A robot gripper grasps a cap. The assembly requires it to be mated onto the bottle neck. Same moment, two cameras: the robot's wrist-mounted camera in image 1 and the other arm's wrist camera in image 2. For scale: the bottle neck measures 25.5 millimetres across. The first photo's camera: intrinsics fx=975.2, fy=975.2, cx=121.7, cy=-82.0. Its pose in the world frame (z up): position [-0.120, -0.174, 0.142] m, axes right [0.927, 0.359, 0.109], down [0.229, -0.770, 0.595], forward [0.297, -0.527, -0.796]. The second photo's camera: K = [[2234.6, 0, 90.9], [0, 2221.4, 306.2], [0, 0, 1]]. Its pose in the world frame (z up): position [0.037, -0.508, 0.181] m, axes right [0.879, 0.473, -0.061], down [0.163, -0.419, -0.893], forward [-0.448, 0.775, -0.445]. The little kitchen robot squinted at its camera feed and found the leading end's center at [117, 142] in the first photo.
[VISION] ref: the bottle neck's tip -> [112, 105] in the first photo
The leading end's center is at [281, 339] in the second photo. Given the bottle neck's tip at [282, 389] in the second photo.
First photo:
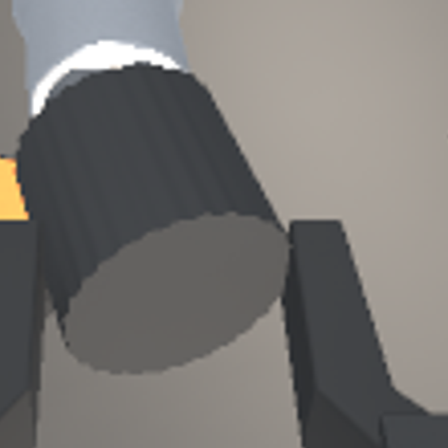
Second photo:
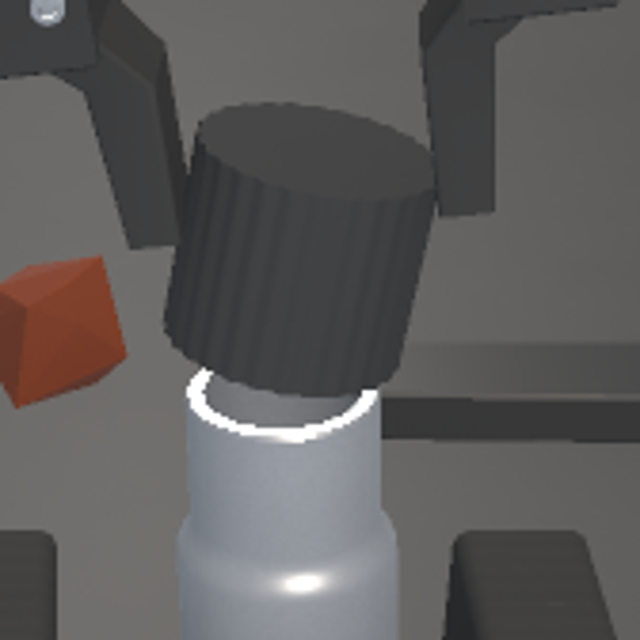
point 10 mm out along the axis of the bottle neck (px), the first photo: [119, 157]
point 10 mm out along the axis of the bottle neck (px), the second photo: [280, 321]
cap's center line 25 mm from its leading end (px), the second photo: [316, 163]
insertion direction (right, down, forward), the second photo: [0.06, 0.89, 0.45]
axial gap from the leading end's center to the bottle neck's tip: 7.4 mm
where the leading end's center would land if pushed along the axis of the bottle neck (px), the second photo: [282, 389]
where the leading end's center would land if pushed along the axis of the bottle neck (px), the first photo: [112, 105]
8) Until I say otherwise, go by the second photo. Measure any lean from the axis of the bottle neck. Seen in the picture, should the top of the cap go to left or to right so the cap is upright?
left
